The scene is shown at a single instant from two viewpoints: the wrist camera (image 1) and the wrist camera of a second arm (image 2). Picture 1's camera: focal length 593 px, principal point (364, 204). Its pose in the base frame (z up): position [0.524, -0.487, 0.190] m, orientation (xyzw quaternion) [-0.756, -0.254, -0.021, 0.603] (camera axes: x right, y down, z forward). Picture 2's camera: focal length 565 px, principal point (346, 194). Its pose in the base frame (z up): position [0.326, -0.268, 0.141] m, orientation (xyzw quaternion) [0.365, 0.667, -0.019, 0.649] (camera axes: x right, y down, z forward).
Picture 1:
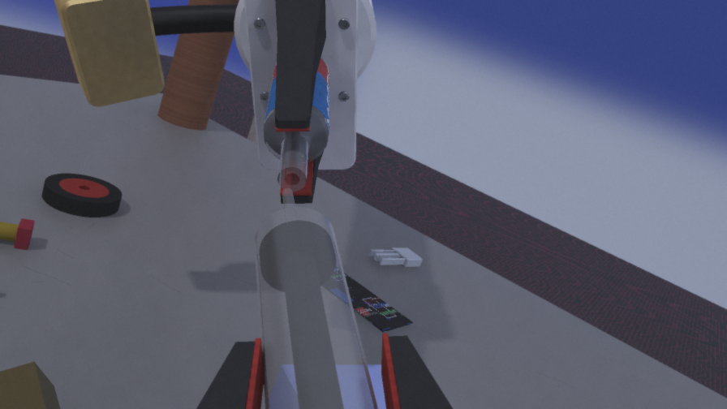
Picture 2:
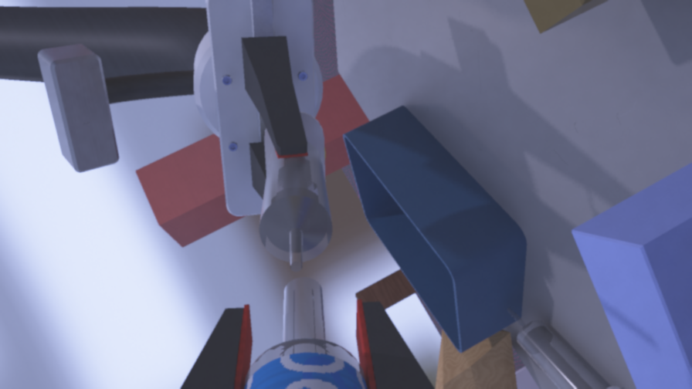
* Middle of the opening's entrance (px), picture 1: (292, 179)
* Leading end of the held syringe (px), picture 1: (287, 192)
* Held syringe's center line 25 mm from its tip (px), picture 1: (295, 243)
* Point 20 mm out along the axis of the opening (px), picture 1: (288, 217)
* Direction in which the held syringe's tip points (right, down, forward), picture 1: [-0.19, -0.56, 0.81]
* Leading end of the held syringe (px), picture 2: (296, 266)
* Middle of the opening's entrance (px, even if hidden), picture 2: (303, 292)
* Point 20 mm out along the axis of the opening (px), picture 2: (302, 246)
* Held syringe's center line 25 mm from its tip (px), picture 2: (296, 227)
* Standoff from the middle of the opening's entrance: 9.5 mm
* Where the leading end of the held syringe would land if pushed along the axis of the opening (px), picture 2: (296, 289)
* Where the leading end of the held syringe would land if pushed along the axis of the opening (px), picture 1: (288, 175)

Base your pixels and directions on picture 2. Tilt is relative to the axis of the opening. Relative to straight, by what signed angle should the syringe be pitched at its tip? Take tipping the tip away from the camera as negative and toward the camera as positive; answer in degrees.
-8°

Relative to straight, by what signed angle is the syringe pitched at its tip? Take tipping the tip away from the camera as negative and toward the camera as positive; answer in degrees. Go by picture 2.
+8°

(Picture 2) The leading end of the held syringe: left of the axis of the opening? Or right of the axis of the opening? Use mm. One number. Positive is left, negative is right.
+1.6

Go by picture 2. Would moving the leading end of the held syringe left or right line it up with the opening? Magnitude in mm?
1.6 mm right
